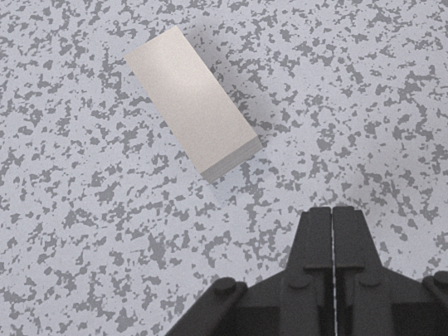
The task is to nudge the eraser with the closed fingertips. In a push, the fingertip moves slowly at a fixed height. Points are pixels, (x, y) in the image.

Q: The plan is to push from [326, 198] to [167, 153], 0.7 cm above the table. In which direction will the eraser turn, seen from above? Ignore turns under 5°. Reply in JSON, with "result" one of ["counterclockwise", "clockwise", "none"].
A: {"result": "clockwise"}
